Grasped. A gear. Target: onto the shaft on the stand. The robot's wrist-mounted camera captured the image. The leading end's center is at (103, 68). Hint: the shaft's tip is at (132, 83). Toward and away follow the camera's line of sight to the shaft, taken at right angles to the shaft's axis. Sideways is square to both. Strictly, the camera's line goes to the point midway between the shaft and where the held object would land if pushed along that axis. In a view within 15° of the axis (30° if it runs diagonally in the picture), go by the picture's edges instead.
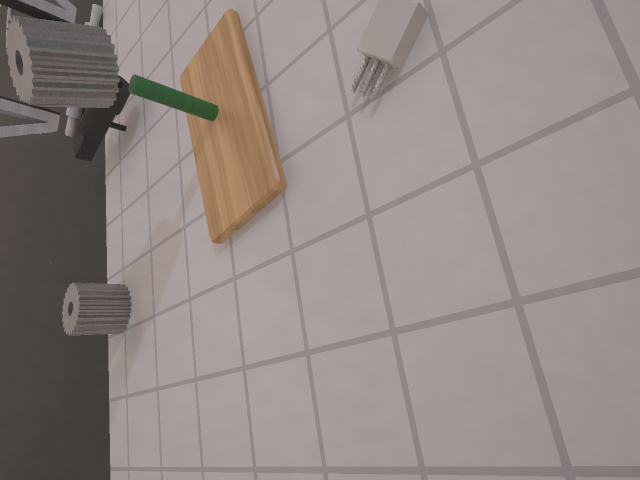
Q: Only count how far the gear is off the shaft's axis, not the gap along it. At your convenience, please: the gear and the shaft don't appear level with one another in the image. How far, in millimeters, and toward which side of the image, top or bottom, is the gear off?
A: Toward the top, 1 mm
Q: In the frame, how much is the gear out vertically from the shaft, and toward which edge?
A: 1 mm, toward the top edge
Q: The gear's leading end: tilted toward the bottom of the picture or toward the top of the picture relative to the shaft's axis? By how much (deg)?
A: 17 degrees up
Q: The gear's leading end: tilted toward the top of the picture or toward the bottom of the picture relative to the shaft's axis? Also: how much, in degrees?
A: 17 degrees up
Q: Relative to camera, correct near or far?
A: Near
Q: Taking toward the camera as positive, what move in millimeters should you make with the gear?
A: 1 mm
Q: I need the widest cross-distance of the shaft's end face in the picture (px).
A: 20
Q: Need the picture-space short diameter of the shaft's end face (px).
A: 7
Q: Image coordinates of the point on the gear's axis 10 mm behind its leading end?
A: (63, 65)
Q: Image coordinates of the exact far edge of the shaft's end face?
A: (129, 82)
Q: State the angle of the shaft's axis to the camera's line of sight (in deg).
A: 71
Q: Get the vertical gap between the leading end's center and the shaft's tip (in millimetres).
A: 8
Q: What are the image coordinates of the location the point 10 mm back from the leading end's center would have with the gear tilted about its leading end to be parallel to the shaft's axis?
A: (62, 53)
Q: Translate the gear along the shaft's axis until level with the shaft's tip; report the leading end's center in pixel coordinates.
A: (132, 79)
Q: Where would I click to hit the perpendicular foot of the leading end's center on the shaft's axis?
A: (103, 73)
